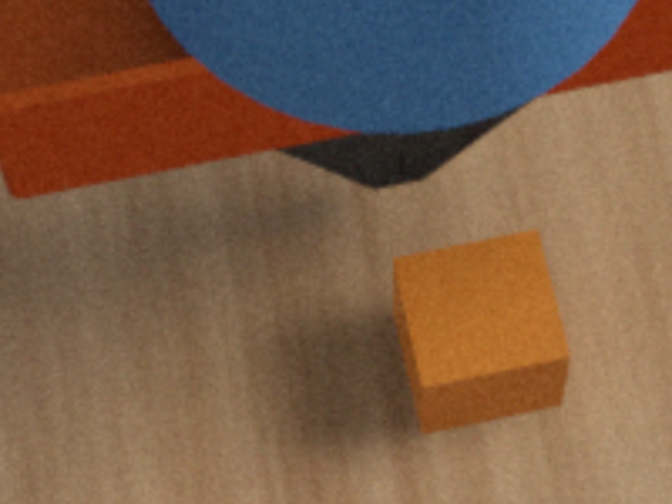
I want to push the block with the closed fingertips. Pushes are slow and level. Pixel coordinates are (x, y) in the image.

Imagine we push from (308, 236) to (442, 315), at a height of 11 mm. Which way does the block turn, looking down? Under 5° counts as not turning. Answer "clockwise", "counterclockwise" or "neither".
neither
